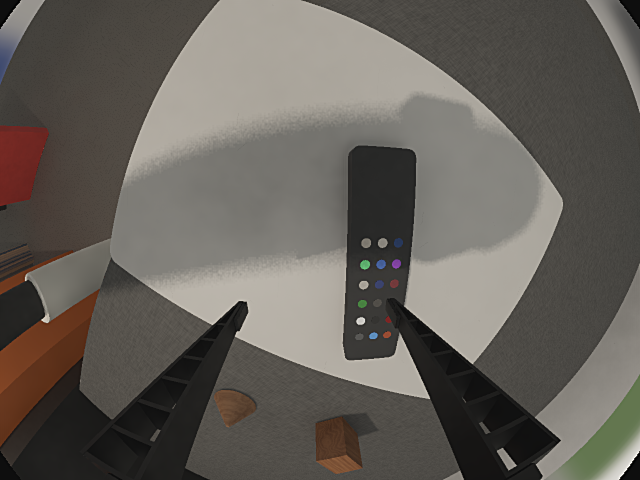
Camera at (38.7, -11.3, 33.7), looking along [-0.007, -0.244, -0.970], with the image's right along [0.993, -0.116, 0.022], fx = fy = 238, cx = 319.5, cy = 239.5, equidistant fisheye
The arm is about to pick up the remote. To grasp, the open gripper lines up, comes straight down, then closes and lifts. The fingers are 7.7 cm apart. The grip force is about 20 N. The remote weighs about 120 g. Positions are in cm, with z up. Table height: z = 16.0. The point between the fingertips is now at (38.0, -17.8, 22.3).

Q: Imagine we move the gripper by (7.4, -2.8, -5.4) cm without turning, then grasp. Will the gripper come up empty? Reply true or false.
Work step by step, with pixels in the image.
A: Open fingertips: (363, 292) and (447, 286)
Their height above the table: 0.9 cm
Way in: a finger hits the remote at (365, 294).
Answer: true

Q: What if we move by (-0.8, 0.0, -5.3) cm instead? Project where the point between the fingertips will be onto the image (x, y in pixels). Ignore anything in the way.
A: (305, 272)

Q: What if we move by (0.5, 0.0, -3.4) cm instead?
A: (323, 280)
